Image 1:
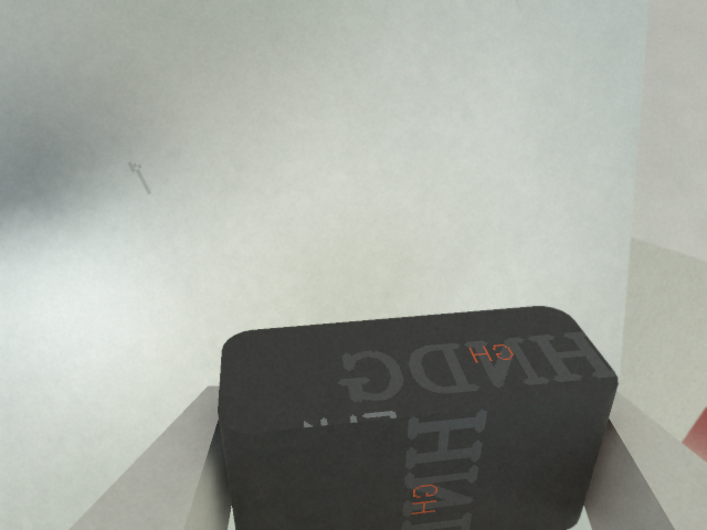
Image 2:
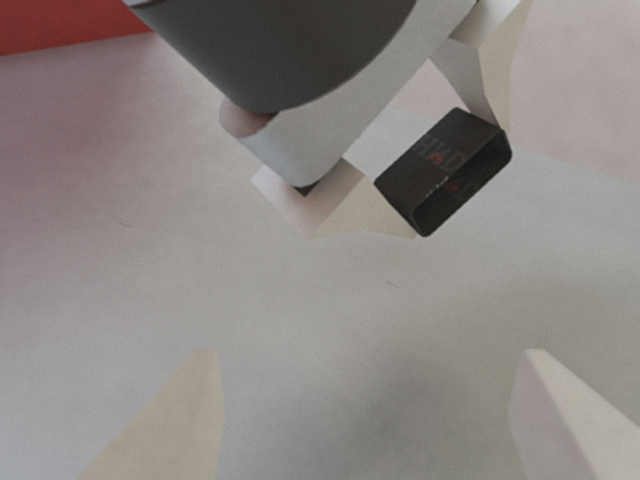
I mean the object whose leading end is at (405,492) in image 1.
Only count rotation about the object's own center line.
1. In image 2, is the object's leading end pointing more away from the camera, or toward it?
Toward

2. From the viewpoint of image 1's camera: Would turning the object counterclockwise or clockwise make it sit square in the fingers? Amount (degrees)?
Clockwise, 8 degrees

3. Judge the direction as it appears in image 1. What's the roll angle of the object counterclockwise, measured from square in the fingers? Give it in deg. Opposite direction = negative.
8
